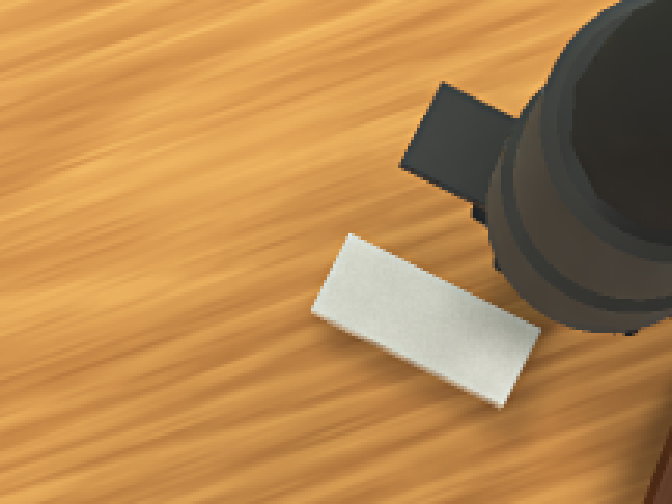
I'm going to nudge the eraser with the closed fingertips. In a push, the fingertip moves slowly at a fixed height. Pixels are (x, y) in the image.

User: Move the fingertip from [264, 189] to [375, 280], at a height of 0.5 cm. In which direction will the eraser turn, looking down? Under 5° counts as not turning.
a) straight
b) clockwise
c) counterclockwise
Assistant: a

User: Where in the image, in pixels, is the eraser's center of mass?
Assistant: [425, 321]

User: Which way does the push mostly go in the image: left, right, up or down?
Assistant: right
